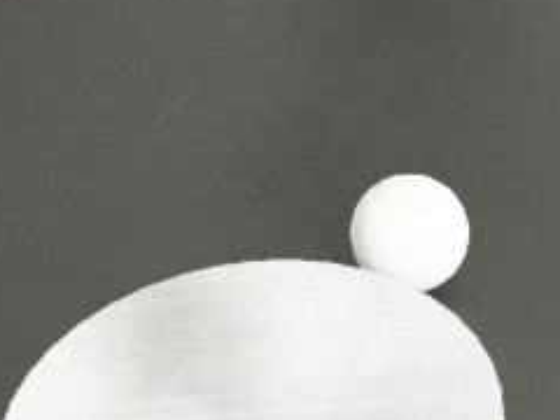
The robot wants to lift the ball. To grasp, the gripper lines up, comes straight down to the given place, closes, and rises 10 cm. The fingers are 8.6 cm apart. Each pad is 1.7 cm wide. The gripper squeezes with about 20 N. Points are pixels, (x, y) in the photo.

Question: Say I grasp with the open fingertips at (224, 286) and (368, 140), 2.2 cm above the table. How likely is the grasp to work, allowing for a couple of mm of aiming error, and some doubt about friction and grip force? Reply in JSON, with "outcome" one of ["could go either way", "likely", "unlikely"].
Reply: {"outcome": "unlikely"}
